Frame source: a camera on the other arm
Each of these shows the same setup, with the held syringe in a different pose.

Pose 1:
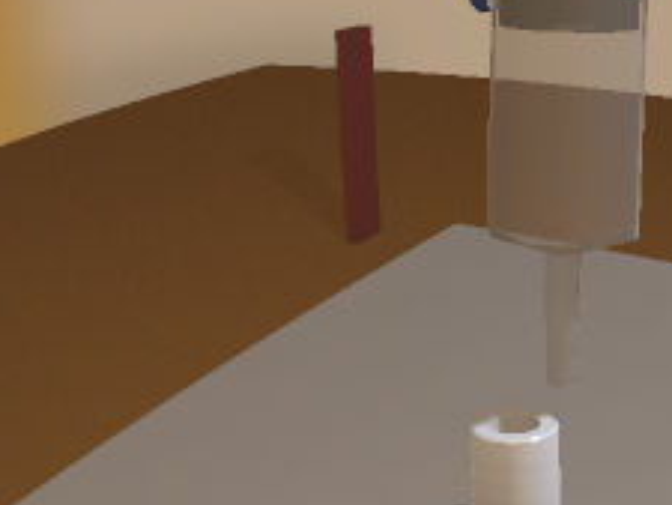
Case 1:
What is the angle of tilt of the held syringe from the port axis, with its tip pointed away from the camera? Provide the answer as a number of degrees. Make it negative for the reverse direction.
0.5
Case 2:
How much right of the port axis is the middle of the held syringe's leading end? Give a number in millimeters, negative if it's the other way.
7.5
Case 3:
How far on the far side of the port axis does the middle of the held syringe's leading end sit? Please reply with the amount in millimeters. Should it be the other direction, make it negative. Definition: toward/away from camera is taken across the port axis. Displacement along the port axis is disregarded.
4.1
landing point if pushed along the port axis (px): (561, 413)

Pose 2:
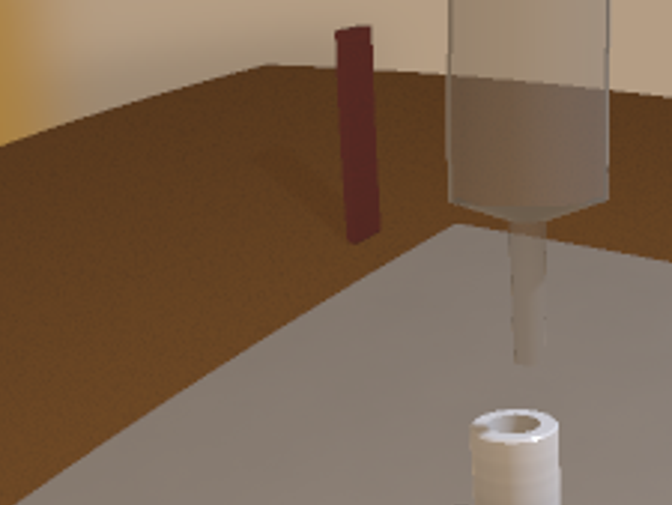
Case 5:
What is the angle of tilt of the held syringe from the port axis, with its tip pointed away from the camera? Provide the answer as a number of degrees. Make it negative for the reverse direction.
-1.7
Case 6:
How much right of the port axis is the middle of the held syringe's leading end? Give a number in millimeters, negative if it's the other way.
2.6
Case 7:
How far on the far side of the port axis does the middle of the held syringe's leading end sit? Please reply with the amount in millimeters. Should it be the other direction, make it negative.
-3.5
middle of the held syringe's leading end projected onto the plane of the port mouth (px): (531, 431)

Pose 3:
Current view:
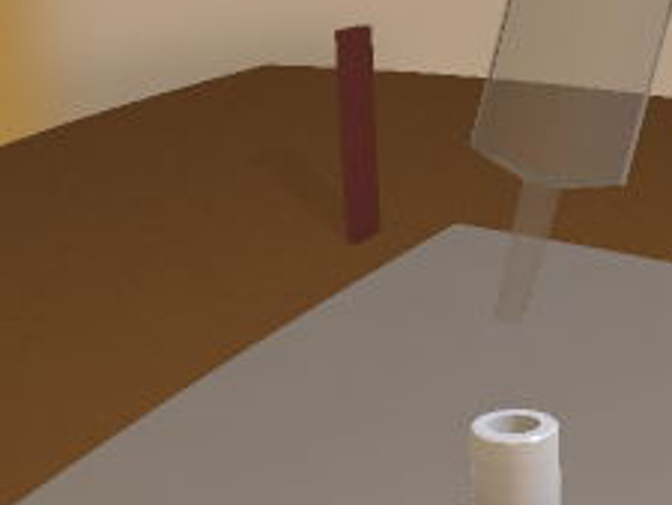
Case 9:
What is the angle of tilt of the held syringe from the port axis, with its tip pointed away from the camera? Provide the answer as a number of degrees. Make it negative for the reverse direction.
2.3
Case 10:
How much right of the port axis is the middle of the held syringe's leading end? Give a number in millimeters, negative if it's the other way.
-0.3
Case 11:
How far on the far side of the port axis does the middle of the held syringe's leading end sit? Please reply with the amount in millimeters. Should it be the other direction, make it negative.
-0.8
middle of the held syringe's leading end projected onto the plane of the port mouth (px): (512, 425)

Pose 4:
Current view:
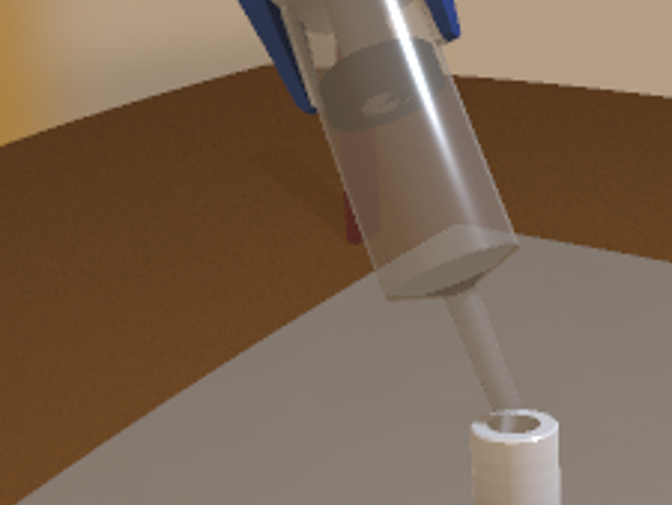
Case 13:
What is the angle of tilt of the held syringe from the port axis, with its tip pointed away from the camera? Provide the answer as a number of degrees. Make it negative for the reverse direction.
-19.7
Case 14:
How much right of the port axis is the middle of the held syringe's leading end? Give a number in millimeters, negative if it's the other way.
-0.7
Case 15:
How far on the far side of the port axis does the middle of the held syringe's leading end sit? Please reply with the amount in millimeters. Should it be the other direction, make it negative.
1.3
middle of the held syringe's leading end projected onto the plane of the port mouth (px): (509, 421)

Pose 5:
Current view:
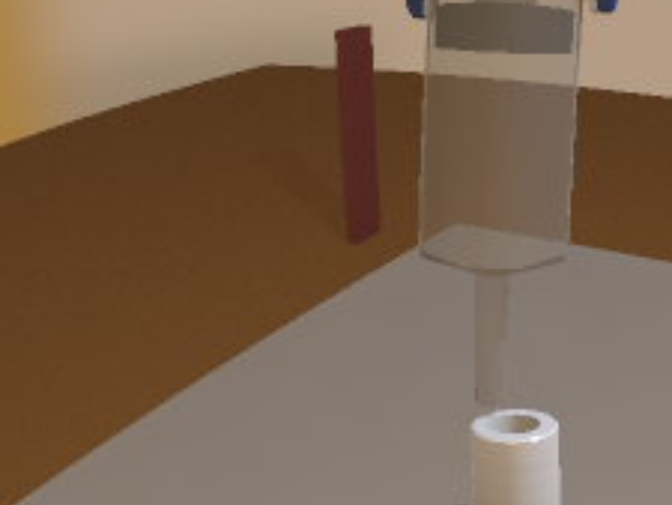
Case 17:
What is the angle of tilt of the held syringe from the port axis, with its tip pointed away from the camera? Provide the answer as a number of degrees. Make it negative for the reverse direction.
0.5
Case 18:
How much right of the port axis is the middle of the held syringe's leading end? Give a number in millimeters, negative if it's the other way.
-3.9
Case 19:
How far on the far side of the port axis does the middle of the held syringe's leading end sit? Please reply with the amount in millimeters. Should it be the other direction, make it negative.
5.3
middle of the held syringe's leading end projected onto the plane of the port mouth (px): (489, 413)

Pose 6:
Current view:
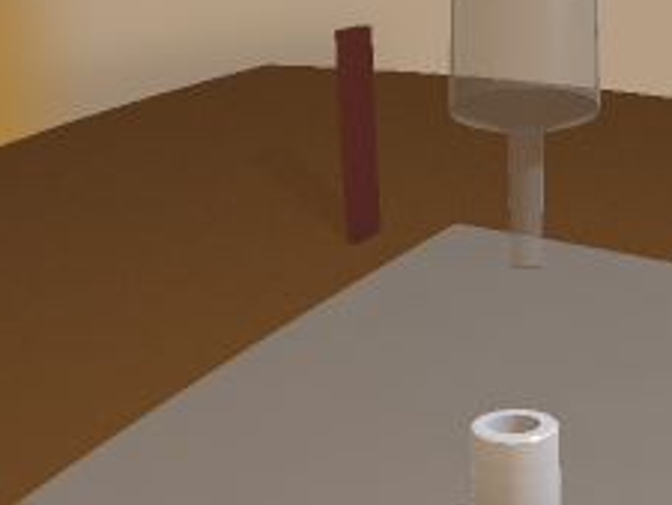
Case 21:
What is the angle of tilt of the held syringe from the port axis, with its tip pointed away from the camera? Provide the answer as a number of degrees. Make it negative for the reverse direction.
-17.5
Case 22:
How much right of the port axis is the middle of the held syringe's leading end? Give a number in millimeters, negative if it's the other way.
2.7
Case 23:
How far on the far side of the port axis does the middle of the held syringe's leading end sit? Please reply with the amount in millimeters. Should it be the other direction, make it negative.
-0.8
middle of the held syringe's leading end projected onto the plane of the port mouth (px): (531, 425)

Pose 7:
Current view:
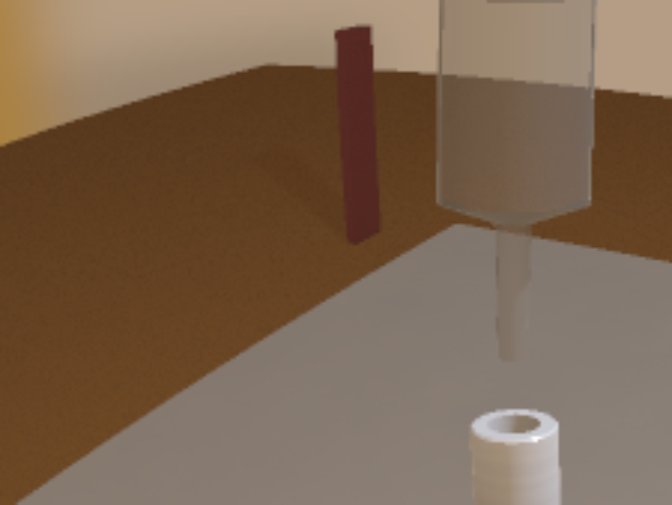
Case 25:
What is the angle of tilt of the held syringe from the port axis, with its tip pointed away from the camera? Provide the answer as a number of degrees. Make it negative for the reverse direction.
0.0
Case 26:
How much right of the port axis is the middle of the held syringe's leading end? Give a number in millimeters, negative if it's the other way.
0.2
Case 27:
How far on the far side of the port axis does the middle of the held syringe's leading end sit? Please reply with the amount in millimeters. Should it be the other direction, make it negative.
2.5
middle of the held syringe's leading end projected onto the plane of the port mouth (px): (514, 418)

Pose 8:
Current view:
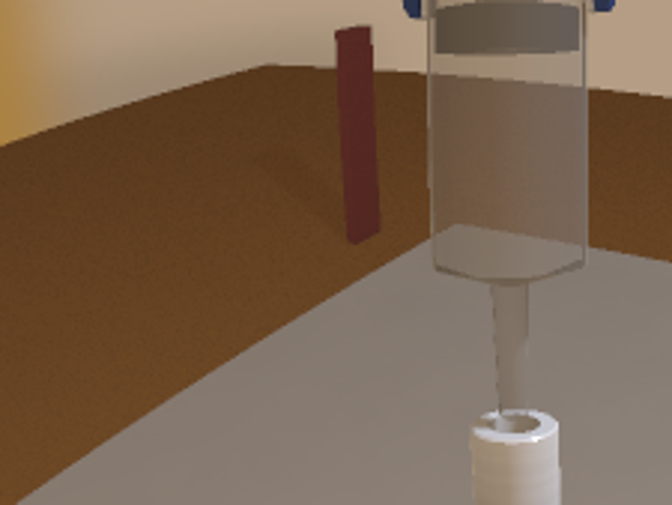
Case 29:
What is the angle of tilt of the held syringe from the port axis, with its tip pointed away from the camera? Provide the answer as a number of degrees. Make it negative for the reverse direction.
0.0
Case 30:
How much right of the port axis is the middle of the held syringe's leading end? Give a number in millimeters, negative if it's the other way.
0.0
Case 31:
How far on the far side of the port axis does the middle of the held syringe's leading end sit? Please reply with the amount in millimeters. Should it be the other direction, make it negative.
0.0
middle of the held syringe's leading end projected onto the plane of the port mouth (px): (514, 423)
